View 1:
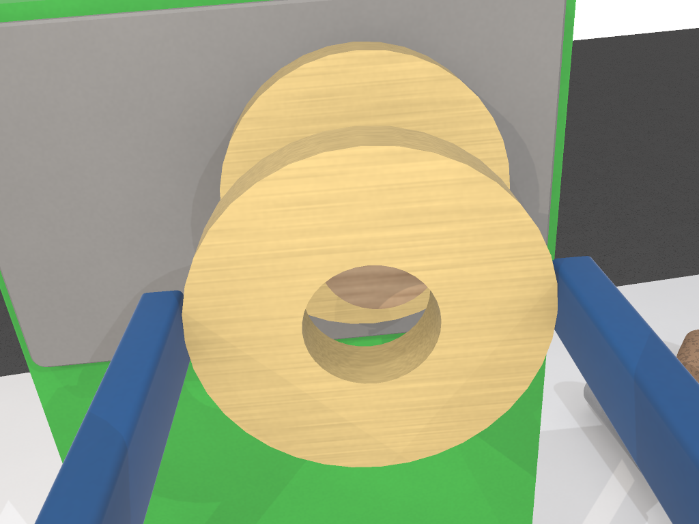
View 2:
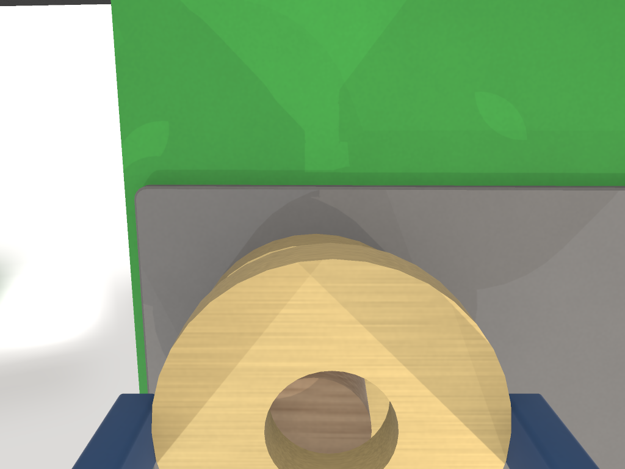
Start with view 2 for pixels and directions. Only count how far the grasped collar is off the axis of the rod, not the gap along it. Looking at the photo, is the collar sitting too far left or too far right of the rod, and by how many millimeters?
Too far right, 2.3 mm
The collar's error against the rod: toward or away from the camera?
Toward
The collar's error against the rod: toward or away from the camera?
Toward
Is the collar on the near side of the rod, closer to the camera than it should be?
Yes
